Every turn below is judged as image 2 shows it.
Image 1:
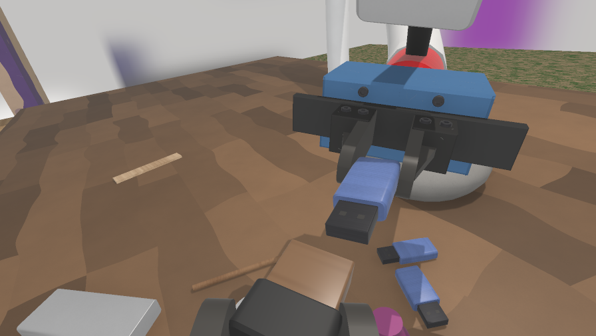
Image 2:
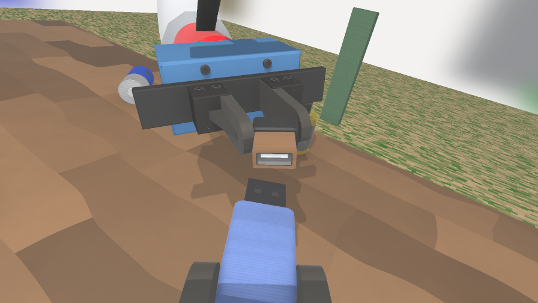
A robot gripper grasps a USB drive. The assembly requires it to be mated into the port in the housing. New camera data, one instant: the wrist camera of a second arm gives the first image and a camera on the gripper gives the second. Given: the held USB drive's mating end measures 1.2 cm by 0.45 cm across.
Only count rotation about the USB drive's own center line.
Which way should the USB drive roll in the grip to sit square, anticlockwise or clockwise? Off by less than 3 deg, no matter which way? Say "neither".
anticlockwise
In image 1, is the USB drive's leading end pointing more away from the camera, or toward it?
toward
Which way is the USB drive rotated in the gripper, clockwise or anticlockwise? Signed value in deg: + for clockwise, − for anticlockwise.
8
